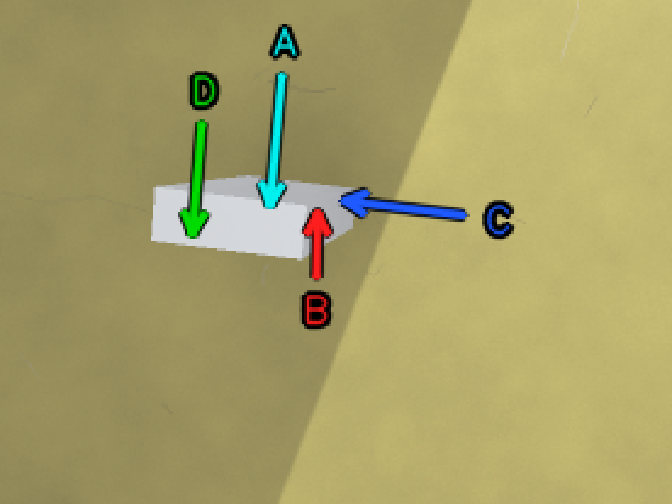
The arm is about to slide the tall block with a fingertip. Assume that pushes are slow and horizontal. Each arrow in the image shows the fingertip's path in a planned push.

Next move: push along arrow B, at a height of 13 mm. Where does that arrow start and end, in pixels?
From [316, 275] to [317, 213]

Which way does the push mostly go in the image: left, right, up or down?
up

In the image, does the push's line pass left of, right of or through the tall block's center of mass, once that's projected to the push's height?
Right of it

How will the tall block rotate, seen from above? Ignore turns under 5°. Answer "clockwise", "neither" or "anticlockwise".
anticlockwise
